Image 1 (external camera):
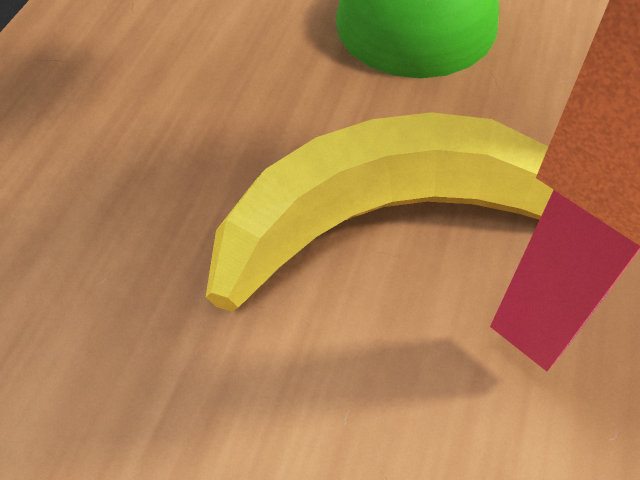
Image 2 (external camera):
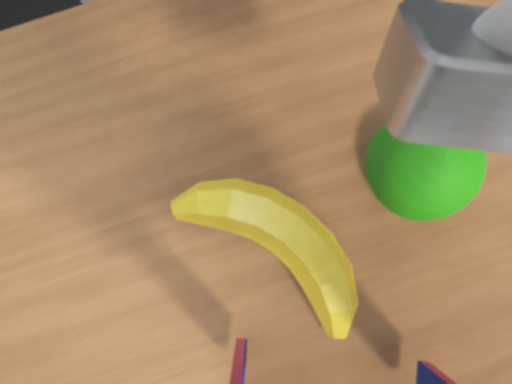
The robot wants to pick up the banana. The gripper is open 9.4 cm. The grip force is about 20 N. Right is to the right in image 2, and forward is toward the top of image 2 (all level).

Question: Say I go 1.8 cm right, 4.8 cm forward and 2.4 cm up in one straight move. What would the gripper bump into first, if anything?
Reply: Nothing
